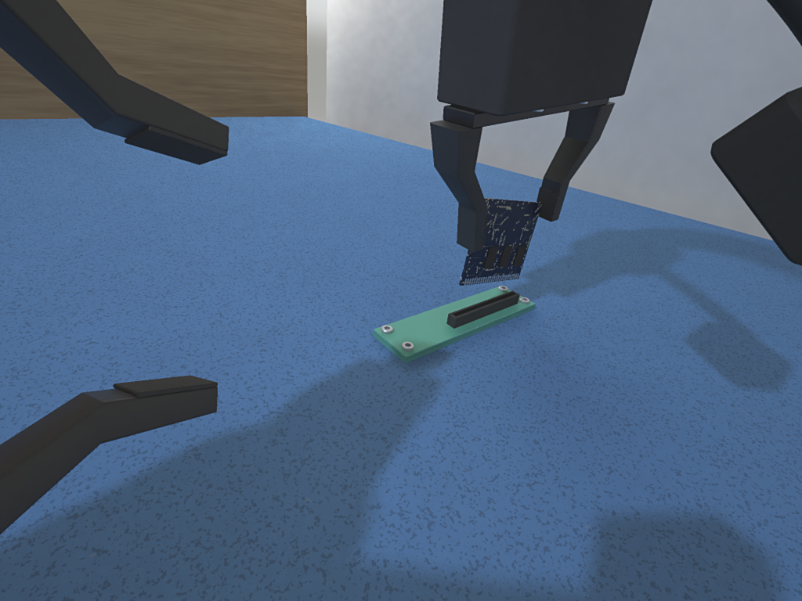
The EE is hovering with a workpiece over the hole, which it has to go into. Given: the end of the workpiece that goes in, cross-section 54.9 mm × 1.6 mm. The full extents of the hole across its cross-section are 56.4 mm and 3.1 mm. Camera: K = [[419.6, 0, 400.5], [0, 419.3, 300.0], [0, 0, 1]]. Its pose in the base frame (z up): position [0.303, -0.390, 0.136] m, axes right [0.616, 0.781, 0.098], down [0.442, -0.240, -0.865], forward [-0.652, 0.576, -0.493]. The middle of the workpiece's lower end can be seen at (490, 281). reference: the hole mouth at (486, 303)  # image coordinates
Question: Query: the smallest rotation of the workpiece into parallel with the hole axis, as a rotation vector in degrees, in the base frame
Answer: [8, 2, 0]
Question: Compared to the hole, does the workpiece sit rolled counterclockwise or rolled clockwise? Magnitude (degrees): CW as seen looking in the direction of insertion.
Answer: Clockwise, 0.7°
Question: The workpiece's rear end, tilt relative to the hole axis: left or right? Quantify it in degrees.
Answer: Right, 3.1°
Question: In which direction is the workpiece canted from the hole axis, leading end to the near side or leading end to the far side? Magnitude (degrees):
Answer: Near side, 8.2°
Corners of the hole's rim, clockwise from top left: (452, 313), (512, 291), (516, 293), (455, 316)
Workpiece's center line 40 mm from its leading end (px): (509, 216)
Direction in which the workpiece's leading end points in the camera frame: [-0.19, 0.91, 0.38]
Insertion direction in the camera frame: [-0.10, 0.86, 0.49]
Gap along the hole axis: 15 mm
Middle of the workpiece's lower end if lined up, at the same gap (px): (491, 282)
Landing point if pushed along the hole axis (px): (485, 302)
